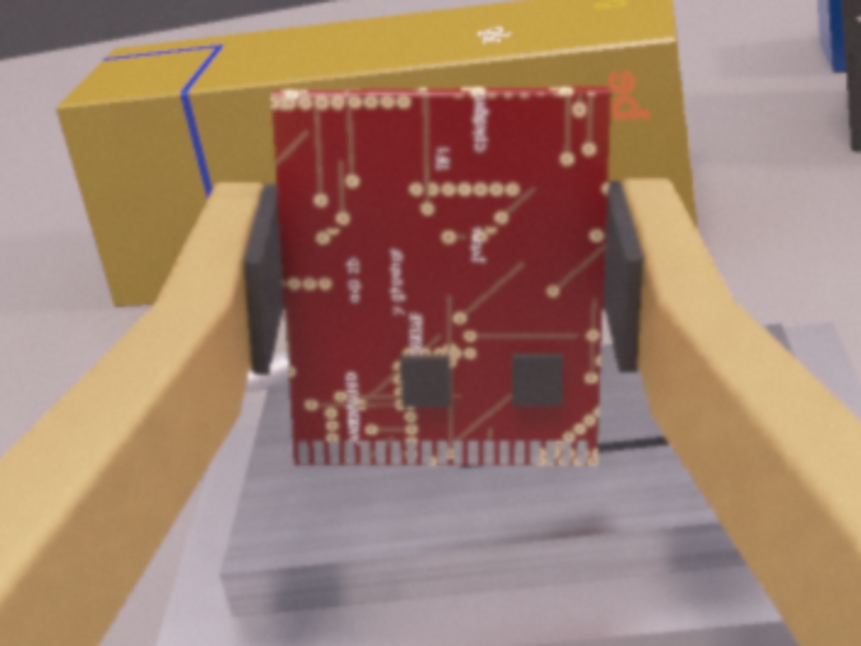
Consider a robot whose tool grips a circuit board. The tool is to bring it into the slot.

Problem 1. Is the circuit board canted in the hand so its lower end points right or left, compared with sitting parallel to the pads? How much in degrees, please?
0°
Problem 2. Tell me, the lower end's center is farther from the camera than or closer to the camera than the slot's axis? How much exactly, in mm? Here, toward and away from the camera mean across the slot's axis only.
closer, 8 mm
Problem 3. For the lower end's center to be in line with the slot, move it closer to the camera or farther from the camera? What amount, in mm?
farther, 8 mm
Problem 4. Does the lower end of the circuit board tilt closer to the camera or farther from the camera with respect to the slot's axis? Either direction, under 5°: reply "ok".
ok
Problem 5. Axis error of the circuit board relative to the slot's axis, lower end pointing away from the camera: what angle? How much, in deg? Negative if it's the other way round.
1
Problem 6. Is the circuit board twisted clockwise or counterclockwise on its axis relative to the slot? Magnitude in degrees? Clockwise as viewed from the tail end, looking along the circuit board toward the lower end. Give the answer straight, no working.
counterclockwise, 2°
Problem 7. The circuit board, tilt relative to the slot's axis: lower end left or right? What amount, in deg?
left, 9°
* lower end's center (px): (444, 462)
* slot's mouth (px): (602, 447)
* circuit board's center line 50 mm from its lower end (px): (440, 110)
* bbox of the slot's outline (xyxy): [459, 426, 750, 468]
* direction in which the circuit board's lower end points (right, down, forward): [0.02, 0.93, 0.36]
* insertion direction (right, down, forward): [0.18, 0.92, 0.35]
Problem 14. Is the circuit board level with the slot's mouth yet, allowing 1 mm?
no
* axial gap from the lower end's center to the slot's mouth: 8 mm
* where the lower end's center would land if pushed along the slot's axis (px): (454, 510)
